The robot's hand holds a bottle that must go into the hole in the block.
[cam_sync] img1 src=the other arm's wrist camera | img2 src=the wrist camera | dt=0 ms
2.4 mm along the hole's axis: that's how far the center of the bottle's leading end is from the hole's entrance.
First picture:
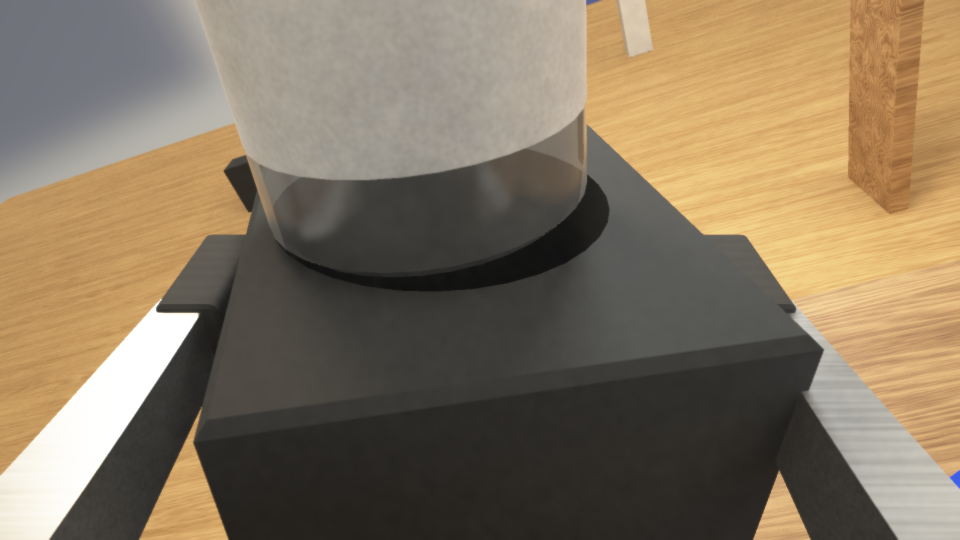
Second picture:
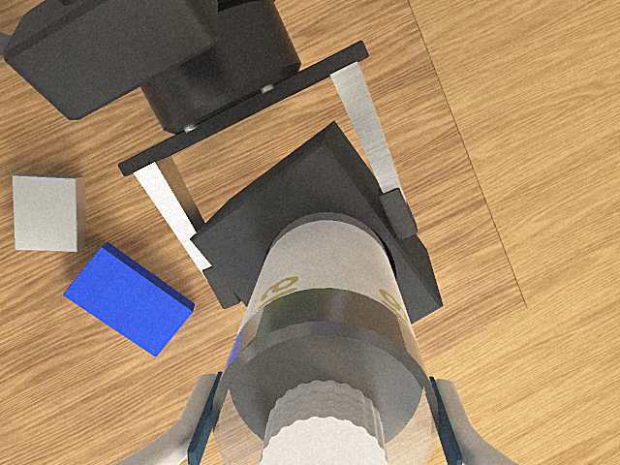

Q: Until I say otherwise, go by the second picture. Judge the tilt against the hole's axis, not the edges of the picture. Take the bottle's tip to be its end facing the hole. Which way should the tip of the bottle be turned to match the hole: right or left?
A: Right
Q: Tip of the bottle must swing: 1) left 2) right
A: 2
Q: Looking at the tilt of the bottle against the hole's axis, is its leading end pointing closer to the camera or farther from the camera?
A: farther
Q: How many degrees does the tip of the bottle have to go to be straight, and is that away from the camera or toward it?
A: 4°, toward the camera
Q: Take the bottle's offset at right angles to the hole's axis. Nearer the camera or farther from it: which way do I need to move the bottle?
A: Farther from it.
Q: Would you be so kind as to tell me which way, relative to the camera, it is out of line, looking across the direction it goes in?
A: Toward the camera
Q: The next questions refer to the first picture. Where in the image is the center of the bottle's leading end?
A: (430, 196)
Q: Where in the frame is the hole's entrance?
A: (441, 198)
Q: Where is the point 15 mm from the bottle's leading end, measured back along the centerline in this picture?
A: (415, 105)
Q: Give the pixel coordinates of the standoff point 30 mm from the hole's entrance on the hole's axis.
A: (433, 7)
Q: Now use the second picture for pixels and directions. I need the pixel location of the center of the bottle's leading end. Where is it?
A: (327, 270)
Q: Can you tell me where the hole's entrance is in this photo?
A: (328, 278)
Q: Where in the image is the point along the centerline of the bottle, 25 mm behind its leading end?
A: (326, 294)
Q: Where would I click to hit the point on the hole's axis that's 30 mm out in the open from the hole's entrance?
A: (321, 312)
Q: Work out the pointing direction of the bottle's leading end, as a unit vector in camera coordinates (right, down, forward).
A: [0.03, -0.28, 0.96]
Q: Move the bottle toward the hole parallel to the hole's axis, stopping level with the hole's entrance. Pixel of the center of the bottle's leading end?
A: (327, 268)
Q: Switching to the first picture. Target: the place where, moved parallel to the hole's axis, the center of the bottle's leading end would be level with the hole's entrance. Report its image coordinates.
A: (430, 210)
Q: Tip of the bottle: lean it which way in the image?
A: Left
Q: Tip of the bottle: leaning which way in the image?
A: Right
